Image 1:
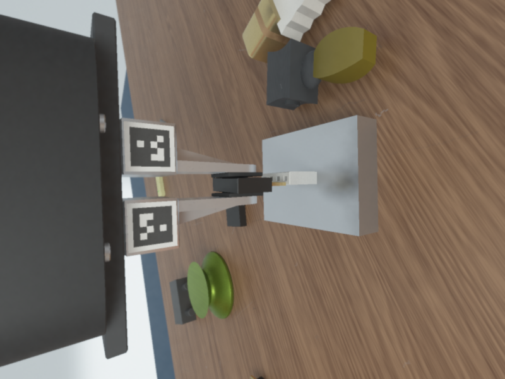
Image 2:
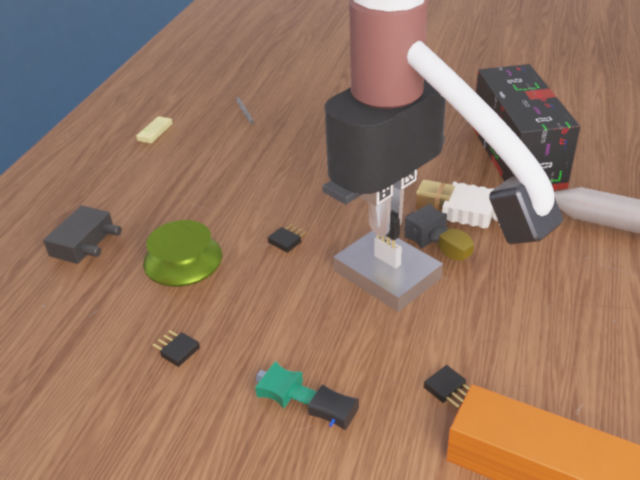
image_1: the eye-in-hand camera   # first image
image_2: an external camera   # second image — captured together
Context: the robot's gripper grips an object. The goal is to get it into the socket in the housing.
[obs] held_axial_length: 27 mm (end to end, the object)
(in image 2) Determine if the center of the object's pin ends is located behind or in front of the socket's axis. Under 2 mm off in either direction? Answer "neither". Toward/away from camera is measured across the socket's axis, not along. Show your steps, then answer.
Image 2: leading end at (385, 243), socket at (387, 241)
Image 1: leading end at (274, 183), socket at (274, 178)
Let g be the gap along the axis, d the offset away from image 2's camera, and s the offset to the right in image 2
s ≈ -1.5 mm
In image 2 it looks -0.8 mm out along the axis: 0.77 g + 0.64 d = -0.8
In image 1 it looks 2.1 mm across the axis (down is positive): -0.74 d - 0.68 s = 2.1
Solving: g = 0.2 mm, d = -1.5 mm
=> neither
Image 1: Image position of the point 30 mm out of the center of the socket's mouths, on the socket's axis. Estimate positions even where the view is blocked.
(217, 179)
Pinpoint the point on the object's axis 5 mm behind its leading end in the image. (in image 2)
(385, 237)
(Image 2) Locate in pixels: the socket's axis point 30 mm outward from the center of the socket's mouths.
(388, 209)
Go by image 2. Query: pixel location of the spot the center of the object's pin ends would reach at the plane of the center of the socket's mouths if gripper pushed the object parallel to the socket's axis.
(385, 243)
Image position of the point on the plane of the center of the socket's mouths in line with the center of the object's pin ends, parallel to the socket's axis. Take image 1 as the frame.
(274, 183)
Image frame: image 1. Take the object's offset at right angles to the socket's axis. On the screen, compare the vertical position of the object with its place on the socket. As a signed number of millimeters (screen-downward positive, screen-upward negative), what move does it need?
-2.1 mm
